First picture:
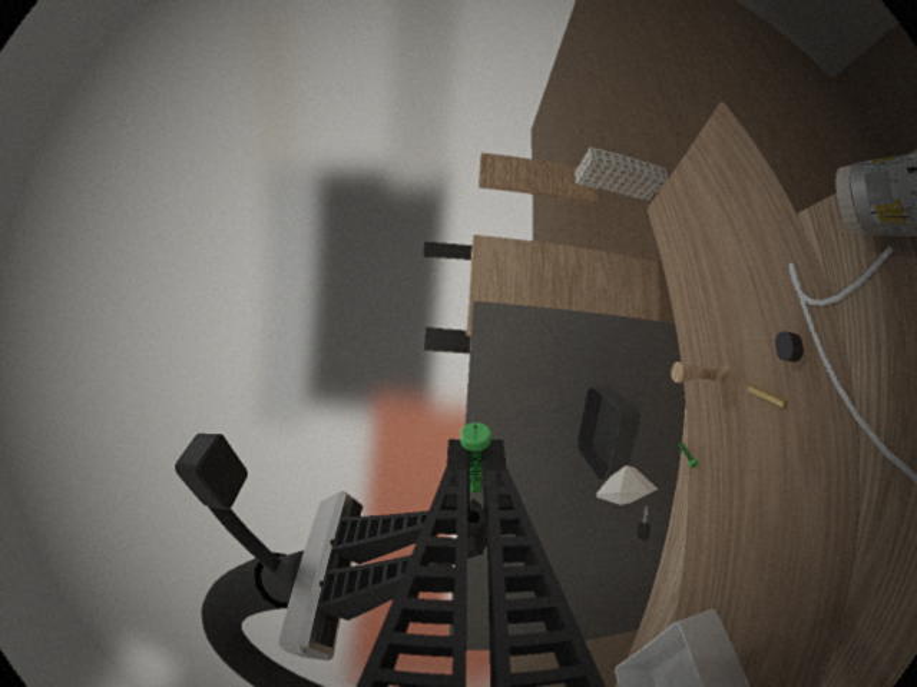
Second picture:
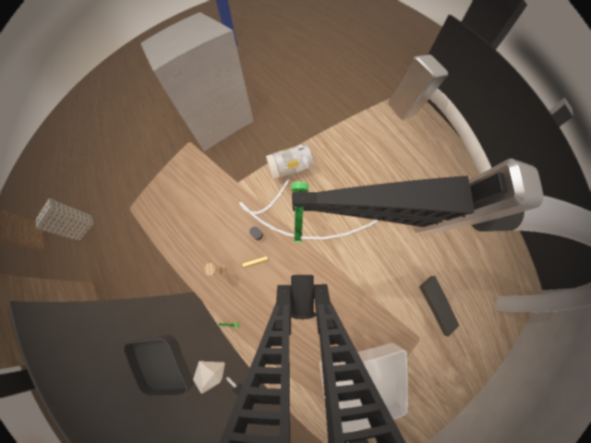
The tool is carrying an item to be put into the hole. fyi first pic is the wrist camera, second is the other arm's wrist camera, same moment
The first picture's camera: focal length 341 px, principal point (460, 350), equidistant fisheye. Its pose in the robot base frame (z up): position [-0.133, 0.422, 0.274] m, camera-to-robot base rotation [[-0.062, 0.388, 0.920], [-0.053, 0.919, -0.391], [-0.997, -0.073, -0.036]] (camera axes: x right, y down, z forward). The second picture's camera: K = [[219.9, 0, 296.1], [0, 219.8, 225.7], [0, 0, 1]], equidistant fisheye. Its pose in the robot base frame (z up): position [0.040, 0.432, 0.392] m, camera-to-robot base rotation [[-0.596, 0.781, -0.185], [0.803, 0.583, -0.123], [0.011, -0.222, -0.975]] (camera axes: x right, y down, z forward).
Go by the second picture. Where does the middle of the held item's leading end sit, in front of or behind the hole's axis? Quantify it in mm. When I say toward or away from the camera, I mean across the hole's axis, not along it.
behind, 0.1 mm
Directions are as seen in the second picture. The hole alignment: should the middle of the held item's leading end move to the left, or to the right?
right
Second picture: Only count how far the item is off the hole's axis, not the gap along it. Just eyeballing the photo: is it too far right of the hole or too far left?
It's too far left.
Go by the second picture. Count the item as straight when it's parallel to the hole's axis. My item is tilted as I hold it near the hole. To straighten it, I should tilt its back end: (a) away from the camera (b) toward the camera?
a
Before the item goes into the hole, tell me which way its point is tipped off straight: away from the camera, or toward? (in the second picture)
Away
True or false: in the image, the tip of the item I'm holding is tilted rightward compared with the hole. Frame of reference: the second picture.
False
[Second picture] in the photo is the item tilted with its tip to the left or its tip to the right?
left
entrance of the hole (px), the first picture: (473, 516)
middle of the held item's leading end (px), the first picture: (475, 488)
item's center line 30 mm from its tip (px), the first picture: (475, 444)
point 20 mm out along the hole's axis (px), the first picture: (475, 493)
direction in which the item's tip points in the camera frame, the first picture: [0.03, 0.84, 0.54]
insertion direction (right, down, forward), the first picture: [0.00, 0.87, 0.50]
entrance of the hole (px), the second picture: (302, 275)
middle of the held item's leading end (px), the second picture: (297, 242)
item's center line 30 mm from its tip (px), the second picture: (299, 194)
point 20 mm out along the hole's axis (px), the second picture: (302, 242)
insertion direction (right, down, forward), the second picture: [0.01, 0.99, -0.15]
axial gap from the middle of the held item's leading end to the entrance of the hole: 20.5 mm
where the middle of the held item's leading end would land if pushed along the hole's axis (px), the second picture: (298, 275)
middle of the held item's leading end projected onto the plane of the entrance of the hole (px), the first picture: (474, 512)
